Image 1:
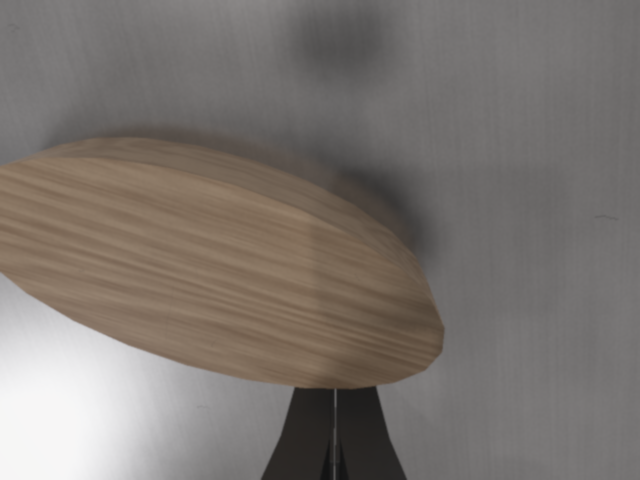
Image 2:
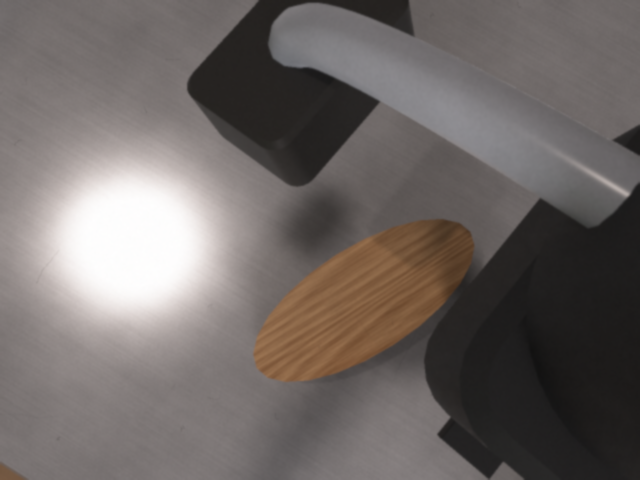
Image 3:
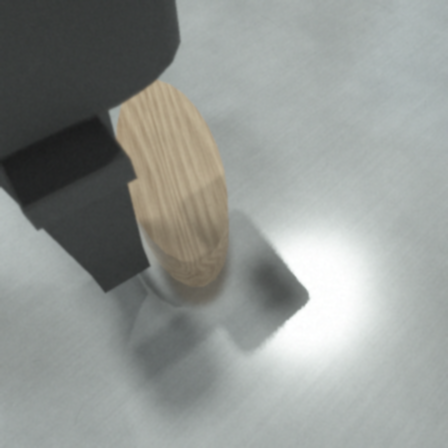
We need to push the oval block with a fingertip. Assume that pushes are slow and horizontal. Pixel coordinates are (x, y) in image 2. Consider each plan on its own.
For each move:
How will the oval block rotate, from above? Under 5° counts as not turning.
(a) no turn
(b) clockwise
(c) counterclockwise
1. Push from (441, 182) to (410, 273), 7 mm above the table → b
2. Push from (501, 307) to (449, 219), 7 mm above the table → c
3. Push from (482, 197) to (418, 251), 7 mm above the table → a
